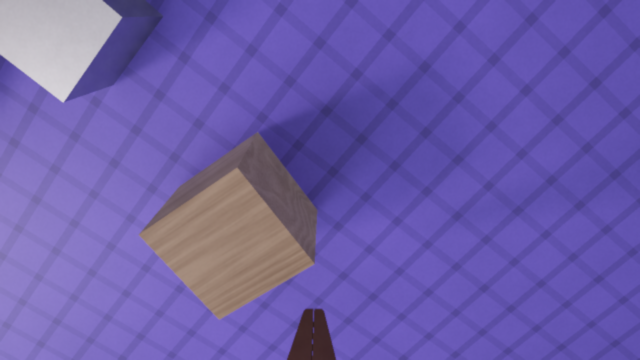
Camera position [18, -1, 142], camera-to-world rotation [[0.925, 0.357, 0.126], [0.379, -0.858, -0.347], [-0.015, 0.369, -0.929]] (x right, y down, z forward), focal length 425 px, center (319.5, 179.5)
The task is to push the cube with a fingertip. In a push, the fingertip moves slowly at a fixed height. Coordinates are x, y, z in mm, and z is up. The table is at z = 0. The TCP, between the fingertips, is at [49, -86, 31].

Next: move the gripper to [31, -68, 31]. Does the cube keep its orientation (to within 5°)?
No.
